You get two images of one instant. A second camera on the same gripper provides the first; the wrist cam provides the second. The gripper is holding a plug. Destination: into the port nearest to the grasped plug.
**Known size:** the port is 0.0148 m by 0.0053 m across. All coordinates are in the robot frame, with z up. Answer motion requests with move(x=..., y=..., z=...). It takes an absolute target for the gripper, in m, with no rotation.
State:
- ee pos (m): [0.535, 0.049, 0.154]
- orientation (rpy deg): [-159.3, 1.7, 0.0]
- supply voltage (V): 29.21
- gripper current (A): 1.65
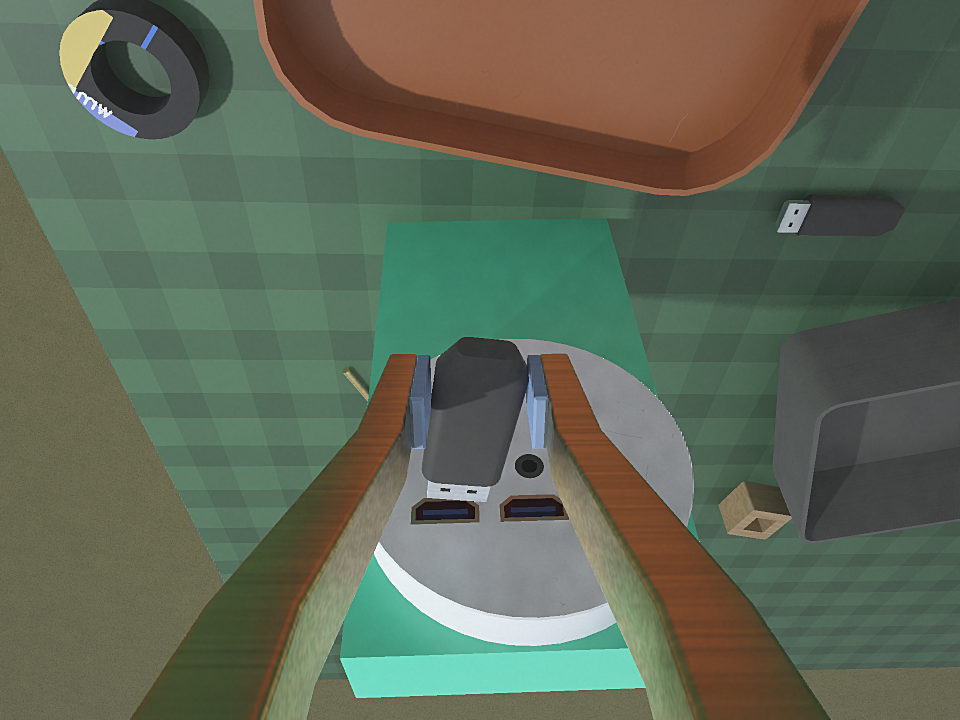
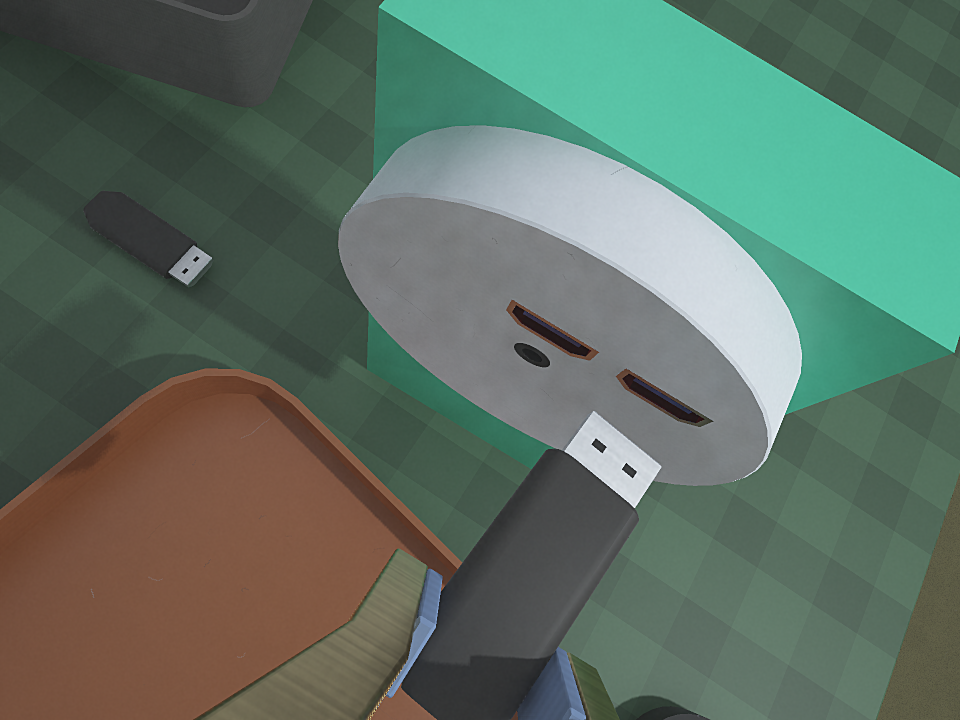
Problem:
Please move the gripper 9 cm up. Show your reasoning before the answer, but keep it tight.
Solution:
Now at [0.535, 0.049, 0.154]
Move by [0.000, 0.000, 0.090]
x: 0.535 + 0.000 = 0.535
y: 0.049 + 0.000 = 0.049
z: 0.154 + 0.090 = 0.244
=> move(x=0.535, y=0.049, z=0.244)
